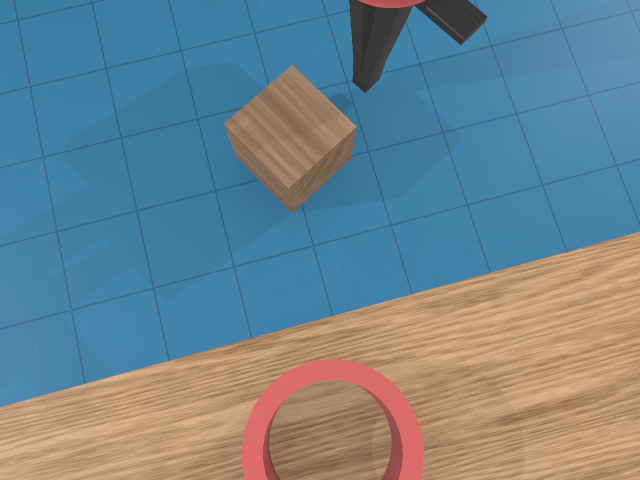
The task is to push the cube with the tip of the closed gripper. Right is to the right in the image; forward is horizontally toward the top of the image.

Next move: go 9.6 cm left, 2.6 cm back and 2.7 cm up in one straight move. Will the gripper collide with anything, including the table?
Yes.
